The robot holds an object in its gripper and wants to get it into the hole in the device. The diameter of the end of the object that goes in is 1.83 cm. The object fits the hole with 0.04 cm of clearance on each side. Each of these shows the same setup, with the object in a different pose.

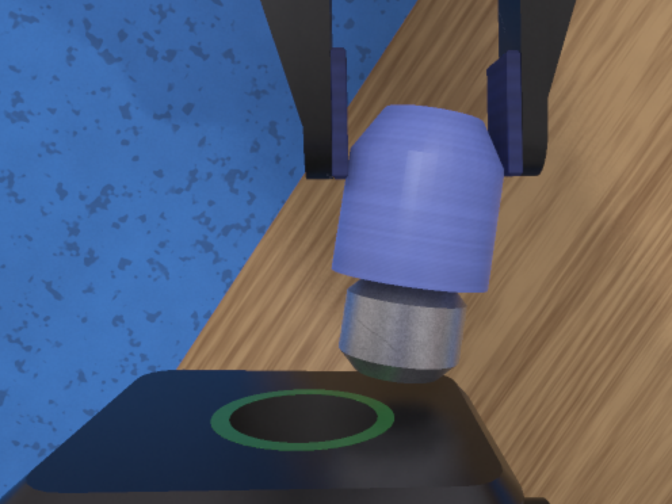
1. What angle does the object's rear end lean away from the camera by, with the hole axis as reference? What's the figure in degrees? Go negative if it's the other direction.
1

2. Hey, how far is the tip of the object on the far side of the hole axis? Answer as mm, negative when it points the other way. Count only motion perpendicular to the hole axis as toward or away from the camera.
10

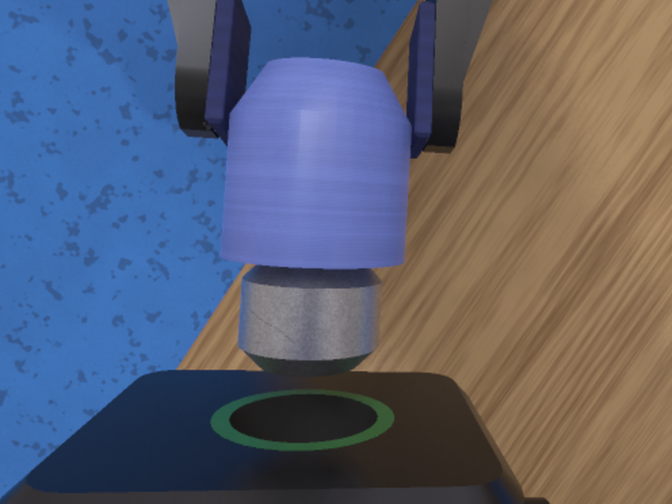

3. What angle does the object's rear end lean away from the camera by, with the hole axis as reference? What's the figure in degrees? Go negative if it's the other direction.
0

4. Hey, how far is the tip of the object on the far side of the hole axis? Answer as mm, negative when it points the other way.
0

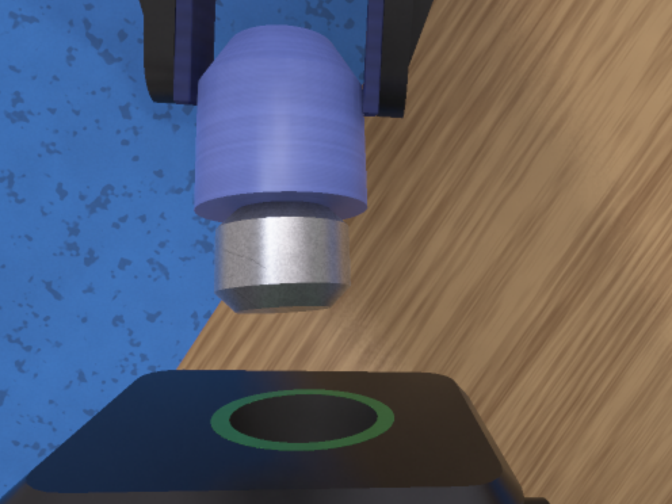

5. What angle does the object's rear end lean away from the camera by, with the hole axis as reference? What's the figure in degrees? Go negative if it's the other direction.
14

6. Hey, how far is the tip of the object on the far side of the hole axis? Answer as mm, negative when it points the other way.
4

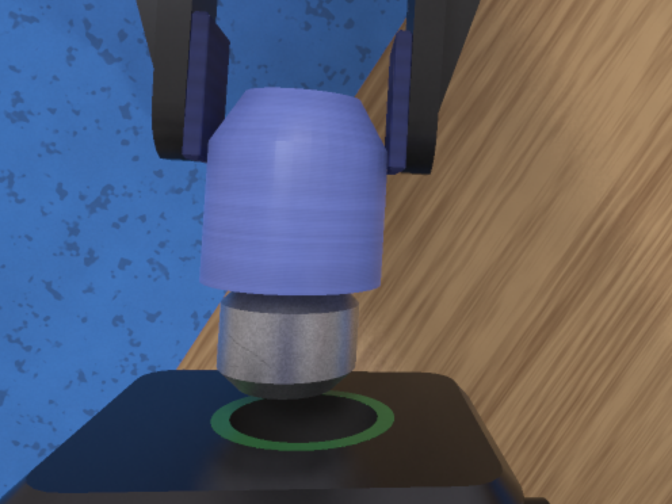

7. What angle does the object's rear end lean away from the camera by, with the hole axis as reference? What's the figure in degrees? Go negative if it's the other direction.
0

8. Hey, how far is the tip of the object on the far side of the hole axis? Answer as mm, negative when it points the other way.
3

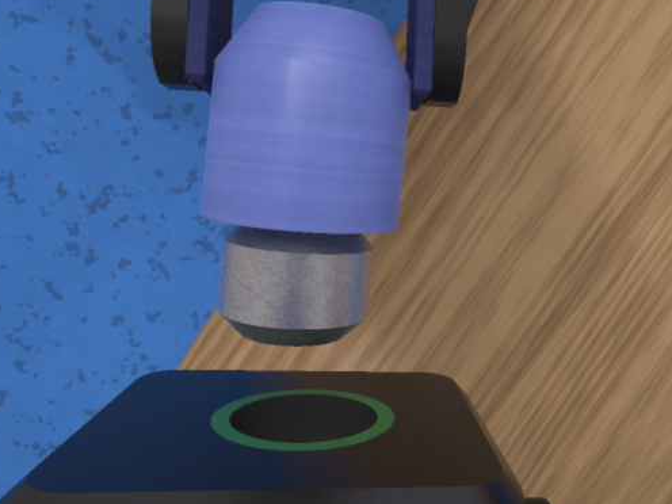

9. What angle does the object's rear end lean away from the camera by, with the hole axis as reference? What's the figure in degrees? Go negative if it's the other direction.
-3

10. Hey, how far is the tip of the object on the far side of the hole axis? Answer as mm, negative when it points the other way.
-5

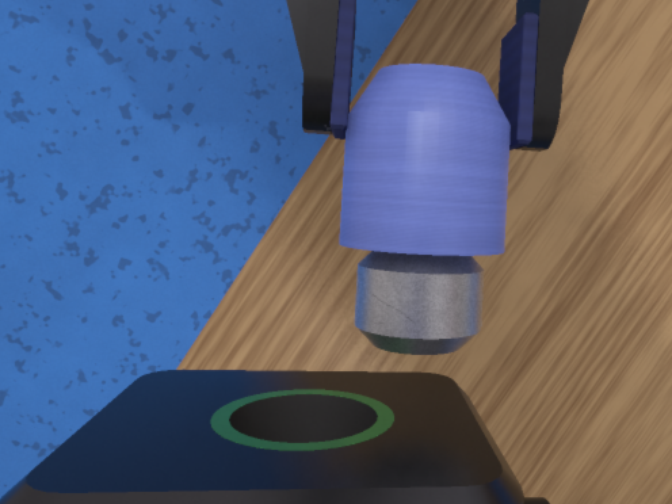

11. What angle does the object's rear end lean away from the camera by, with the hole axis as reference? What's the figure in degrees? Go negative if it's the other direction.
0

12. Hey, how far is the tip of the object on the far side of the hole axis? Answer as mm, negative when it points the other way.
6

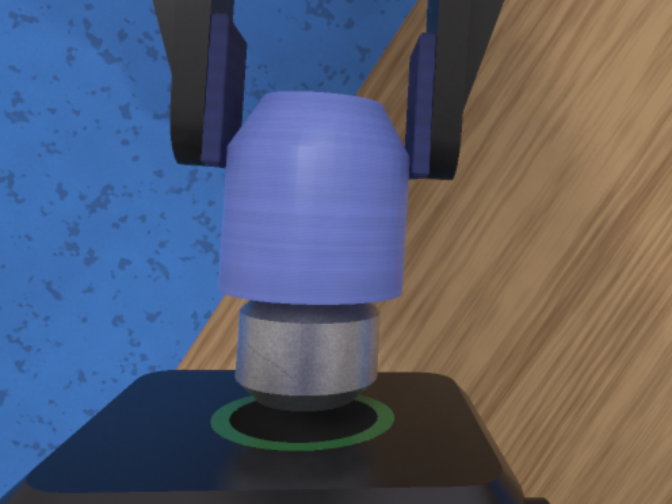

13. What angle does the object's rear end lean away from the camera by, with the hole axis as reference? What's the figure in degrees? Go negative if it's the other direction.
0

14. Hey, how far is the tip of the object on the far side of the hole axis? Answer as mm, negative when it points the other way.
0
